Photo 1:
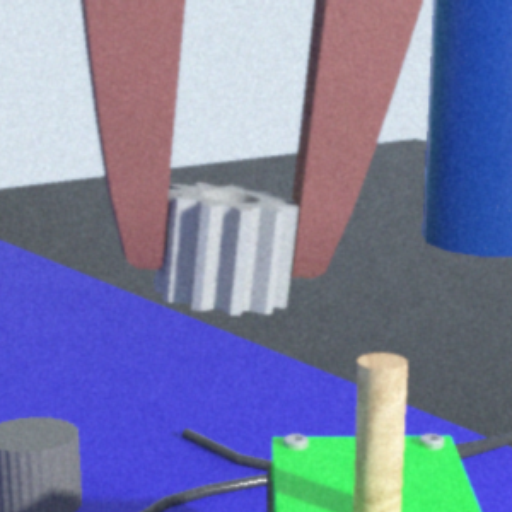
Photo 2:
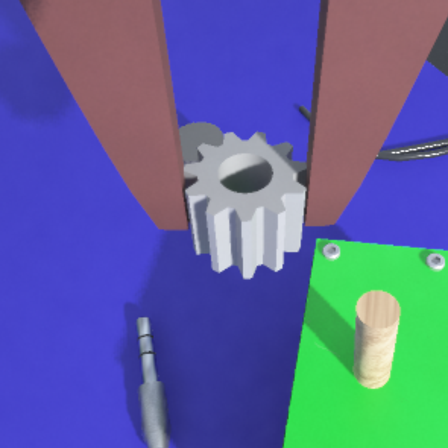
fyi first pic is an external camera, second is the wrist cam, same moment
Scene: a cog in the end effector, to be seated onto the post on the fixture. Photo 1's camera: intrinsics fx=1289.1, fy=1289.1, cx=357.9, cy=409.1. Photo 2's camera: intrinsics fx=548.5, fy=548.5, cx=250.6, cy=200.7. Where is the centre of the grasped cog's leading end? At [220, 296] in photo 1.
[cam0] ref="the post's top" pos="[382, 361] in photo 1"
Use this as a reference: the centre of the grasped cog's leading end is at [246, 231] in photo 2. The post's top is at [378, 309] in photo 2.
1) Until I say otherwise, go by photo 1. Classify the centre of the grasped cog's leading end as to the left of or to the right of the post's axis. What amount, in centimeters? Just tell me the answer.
3.3 cm left

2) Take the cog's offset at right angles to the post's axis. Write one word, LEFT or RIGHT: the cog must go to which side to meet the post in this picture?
RIGHT

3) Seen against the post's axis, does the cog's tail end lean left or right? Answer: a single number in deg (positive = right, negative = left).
+6

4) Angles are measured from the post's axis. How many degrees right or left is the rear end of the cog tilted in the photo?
6° right.

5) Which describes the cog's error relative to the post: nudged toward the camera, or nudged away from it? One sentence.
It's nudged away from the camera.
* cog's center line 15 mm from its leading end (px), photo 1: [228, 224]
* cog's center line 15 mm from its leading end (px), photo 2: [245, 190]
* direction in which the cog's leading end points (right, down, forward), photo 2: [0.01, 0.66, 0.75]
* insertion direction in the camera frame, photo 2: [0.12, 0.65, 0.75]
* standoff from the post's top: 1.0 cm
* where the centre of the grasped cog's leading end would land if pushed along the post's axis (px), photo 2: [251, 255]
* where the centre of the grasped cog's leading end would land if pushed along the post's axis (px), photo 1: [221, 343]

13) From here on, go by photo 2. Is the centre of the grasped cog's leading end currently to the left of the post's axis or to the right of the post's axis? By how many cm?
3.0 cm left

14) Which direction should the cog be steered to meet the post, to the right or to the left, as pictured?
It should be steered to the right.
